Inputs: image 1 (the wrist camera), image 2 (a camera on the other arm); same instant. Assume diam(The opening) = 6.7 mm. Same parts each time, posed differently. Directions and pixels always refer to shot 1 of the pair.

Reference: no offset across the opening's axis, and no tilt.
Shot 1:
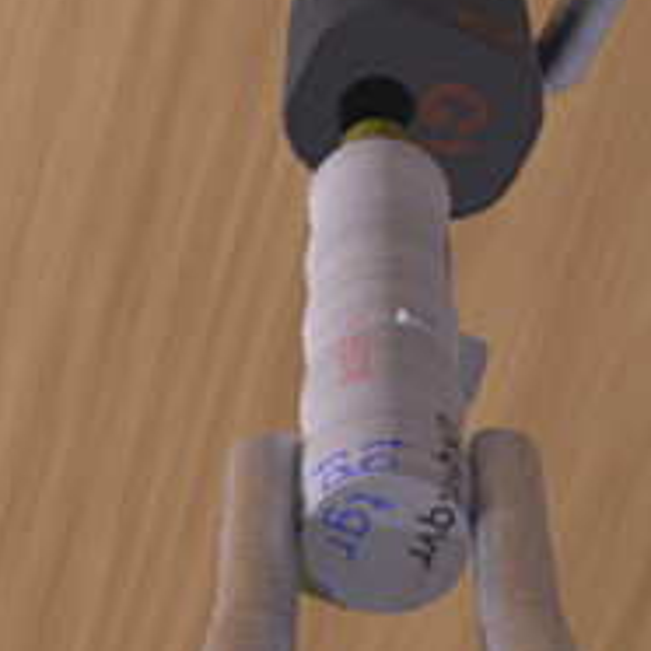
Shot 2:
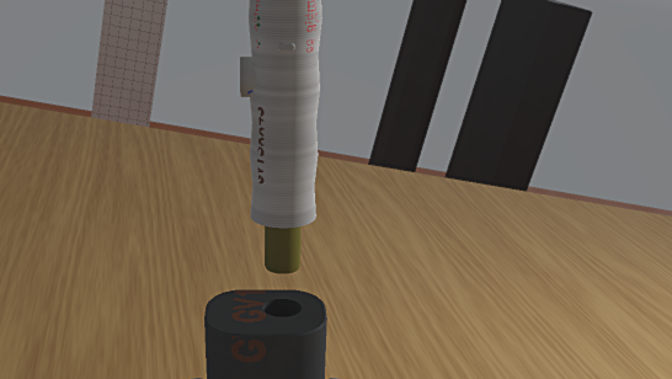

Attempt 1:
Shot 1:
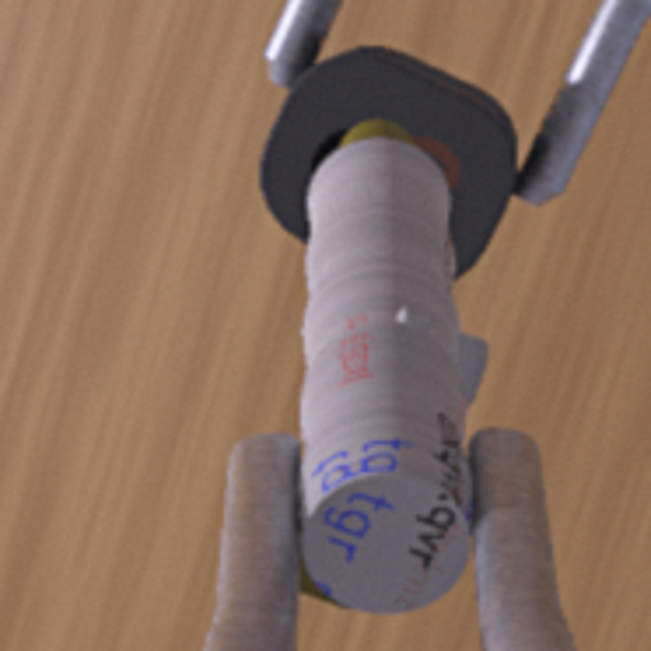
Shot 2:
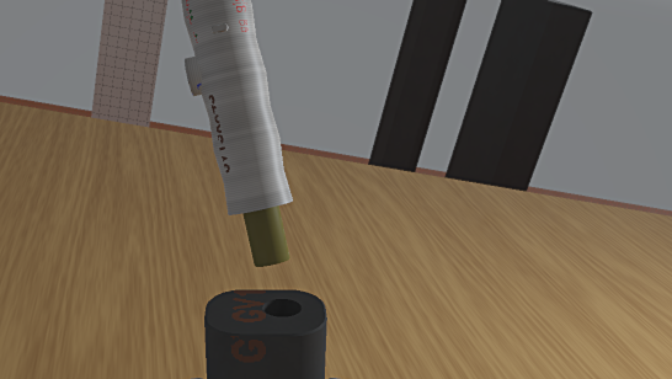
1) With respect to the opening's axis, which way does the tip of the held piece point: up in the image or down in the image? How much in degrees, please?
up, 20°
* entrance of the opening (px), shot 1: [351, 169]

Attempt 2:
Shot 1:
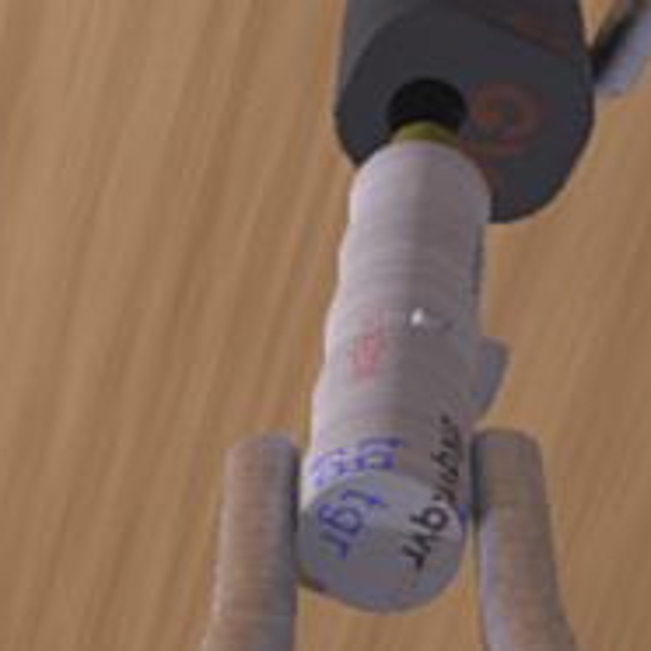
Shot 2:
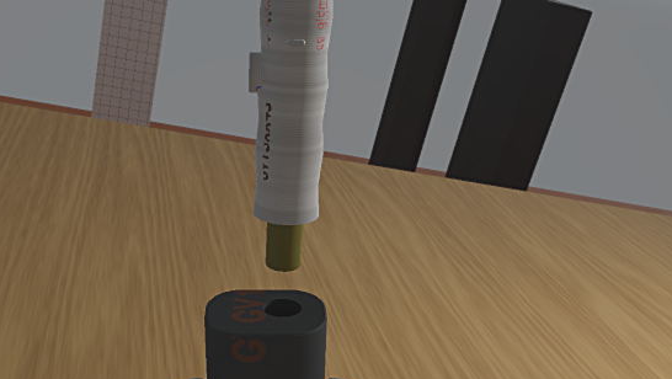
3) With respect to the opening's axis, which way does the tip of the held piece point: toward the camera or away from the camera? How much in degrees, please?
0°
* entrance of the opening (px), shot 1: [427, 115]
